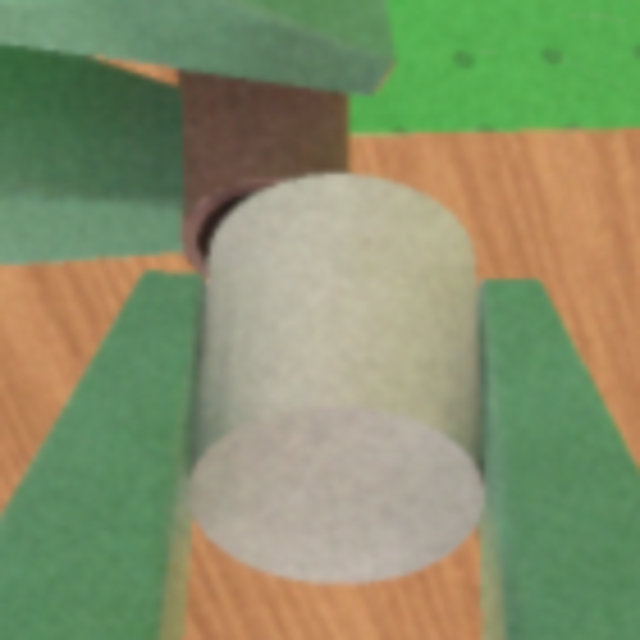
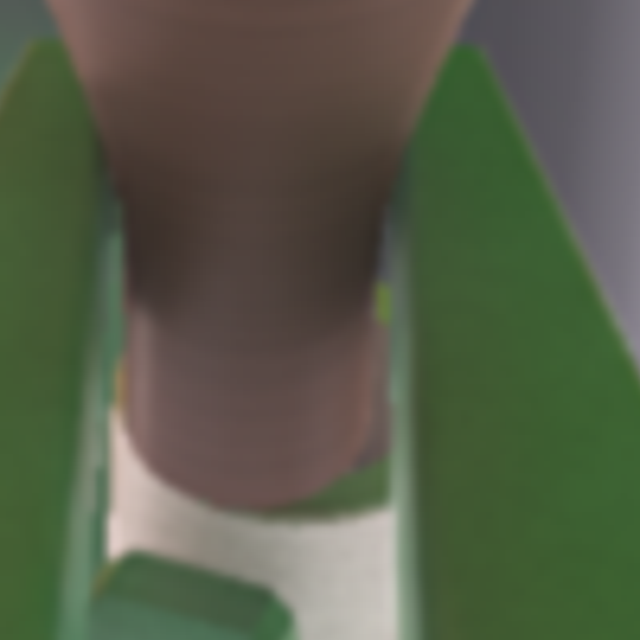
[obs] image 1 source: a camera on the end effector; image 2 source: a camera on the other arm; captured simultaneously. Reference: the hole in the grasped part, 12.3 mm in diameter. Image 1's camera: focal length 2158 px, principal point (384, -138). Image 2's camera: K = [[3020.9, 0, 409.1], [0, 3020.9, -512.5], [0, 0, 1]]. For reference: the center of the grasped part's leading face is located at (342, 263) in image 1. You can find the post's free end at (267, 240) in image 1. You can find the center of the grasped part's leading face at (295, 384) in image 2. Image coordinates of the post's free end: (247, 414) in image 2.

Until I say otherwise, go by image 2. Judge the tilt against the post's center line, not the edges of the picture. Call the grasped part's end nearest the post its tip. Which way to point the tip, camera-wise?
Toward the camera.
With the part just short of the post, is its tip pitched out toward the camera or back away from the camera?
Back away from the camera
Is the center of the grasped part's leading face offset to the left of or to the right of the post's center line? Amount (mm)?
2.2 mm right
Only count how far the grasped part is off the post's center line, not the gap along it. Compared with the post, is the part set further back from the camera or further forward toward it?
Further back
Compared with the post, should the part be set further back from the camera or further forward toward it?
Further forward
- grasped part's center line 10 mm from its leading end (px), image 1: (339, 390)
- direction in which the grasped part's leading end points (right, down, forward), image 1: [0.00, -0.62, 0.78]
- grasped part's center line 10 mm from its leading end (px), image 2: (285, 539)
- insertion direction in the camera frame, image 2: [0.05, -0.87, -0.50]
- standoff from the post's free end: 2.4 mm
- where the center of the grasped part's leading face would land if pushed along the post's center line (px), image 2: (297, 347)
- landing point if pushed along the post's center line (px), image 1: (341, 234)
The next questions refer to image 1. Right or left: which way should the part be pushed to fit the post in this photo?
It should be pushed to the left.
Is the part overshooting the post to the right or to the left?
right
